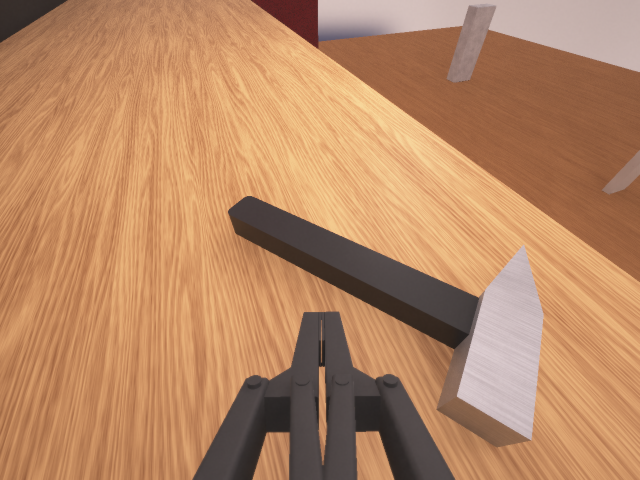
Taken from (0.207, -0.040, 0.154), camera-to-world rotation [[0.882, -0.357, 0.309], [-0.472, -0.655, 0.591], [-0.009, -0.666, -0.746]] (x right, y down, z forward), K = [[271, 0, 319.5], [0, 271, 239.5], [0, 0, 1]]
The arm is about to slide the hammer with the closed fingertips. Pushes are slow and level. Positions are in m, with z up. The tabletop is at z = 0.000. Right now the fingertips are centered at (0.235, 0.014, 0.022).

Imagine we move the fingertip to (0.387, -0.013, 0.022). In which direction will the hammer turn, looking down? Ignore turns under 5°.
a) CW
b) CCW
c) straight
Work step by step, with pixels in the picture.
The push goes from (321, 323) to (554, 249).
In the picture, it goes mostly right.
The center of mass is at (475, 330). Projected to the push's height, it's at (482, 323).
The push's line passes above the center of mass.
Pushing right, above the center of mass, turns it clockwise.
Answer: a

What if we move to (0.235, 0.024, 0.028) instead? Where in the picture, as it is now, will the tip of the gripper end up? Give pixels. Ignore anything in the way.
(312, 302)

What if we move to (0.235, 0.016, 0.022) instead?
(319, 320)
